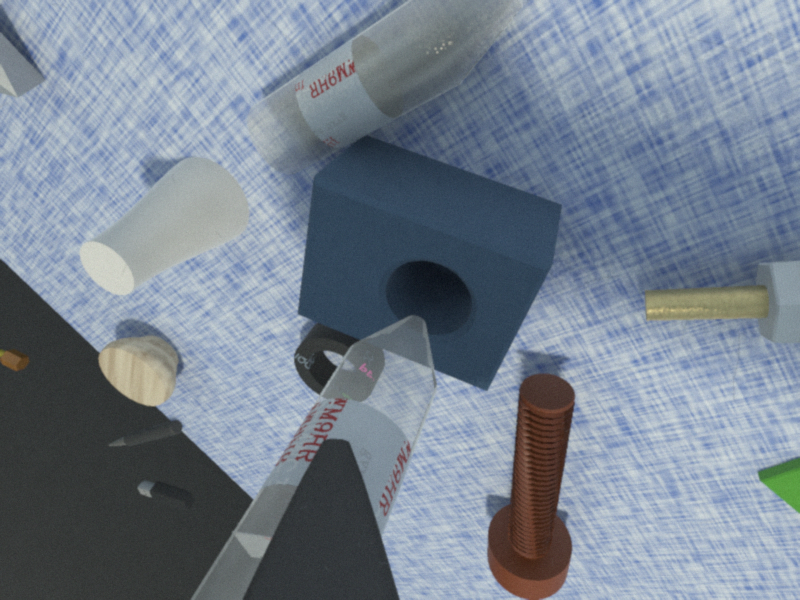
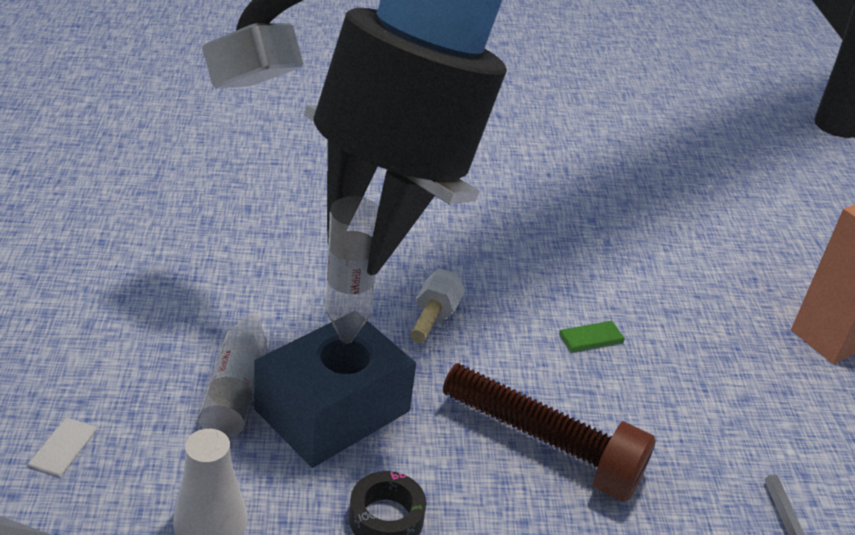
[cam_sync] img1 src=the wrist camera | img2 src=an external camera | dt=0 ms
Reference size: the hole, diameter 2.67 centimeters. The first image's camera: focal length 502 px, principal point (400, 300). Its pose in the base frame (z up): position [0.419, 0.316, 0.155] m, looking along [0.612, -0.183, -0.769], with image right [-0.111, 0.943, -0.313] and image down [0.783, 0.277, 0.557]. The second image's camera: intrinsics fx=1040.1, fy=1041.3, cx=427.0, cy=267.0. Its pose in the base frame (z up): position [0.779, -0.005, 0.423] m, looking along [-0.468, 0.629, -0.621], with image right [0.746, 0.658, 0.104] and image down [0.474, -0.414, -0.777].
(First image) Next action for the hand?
It's lined up and straight, so guide it straight in.
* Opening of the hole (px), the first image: (426, 303)
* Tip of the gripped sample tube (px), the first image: (415, 324)
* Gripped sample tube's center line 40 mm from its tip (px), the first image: (361, 433)
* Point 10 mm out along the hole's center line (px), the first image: (416, 323)
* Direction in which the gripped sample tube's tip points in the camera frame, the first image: [0.32, -0.56, 0.77]
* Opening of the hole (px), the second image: (345, 354)
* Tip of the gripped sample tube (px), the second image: (346, 339)
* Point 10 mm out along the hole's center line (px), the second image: (346, 340)
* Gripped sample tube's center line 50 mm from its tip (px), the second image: (351, 265)
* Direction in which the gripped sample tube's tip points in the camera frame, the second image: [-0.10, 0.77, 0.63]
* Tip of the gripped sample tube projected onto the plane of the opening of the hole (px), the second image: (345, 354)
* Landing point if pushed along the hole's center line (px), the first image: (425, 303)
